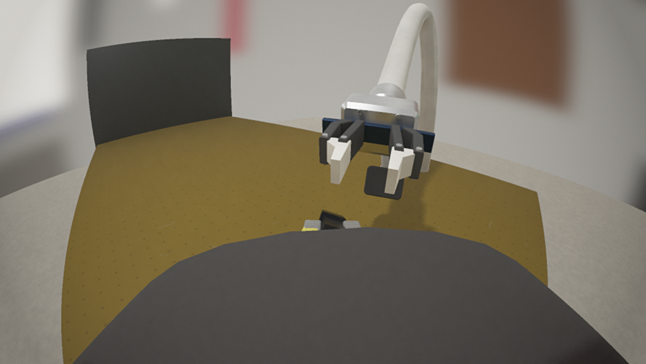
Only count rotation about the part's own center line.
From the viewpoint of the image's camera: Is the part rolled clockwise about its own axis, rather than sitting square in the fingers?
yes
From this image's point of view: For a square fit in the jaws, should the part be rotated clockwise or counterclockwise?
counterclockwise
